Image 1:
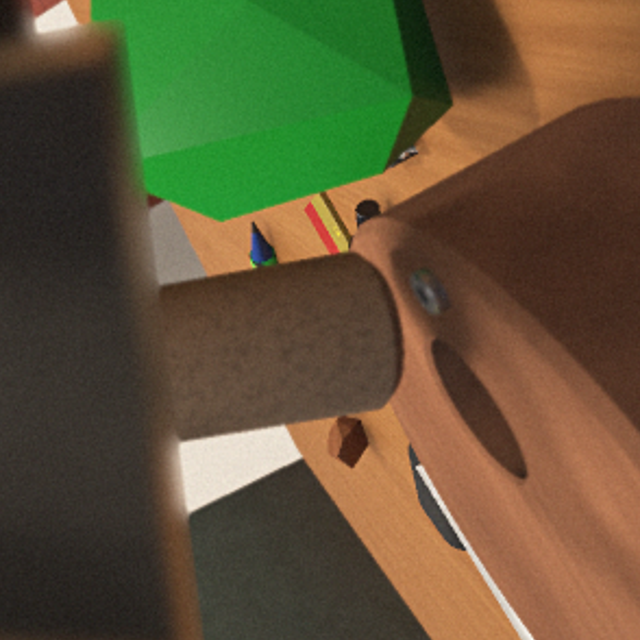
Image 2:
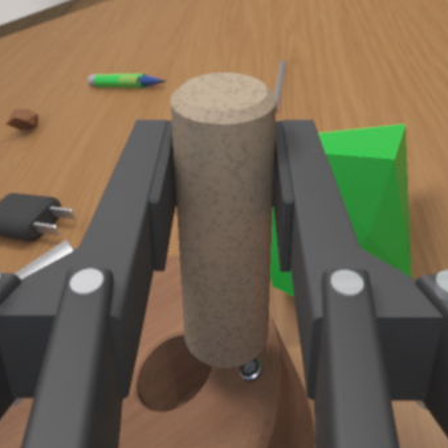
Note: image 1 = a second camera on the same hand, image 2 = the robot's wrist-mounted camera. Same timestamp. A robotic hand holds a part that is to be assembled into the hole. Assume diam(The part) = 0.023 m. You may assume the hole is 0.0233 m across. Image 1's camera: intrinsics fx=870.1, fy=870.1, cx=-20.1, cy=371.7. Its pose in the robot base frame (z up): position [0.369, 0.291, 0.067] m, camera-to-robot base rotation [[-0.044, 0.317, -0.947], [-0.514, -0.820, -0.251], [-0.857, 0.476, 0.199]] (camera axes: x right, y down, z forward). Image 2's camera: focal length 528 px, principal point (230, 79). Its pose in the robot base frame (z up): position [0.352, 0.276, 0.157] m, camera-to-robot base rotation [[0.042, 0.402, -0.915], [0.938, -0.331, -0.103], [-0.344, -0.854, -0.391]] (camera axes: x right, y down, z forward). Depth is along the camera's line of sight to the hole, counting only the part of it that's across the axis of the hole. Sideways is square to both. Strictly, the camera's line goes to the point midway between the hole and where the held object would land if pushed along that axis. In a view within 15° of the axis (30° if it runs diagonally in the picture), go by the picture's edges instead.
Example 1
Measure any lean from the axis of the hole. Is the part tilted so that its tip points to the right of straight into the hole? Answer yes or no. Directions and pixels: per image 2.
no

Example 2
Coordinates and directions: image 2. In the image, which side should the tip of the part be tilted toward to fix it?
Right

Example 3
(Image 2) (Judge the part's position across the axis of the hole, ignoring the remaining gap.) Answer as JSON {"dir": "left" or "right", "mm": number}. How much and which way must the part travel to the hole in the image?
{"dir": "left", "mm": 16.8}

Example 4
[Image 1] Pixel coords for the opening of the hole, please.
(472, 409)

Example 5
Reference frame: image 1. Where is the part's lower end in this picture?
(375, 328)

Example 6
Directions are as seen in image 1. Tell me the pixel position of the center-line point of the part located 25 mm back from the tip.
(199, 358)

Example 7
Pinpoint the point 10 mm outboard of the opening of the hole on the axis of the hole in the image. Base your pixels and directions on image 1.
(407, 441)

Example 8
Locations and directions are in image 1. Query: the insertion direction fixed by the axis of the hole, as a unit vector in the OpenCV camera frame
[0.86, -0.48, -0.20]

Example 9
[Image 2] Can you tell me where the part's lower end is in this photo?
(226, 335)

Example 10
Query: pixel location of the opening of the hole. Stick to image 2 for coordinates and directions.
(173, 368)

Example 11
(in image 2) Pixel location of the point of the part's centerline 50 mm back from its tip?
(224, 184)

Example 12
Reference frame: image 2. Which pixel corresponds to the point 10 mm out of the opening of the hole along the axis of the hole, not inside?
(159, 345)

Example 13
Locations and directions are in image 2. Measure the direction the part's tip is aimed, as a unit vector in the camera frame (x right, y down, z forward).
[0.00, 0.91, 0.41]

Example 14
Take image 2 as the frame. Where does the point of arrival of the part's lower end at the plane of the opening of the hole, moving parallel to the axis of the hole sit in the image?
(235, 352)

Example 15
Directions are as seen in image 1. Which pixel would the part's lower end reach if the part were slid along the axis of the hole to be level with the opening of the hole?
(424, 303)
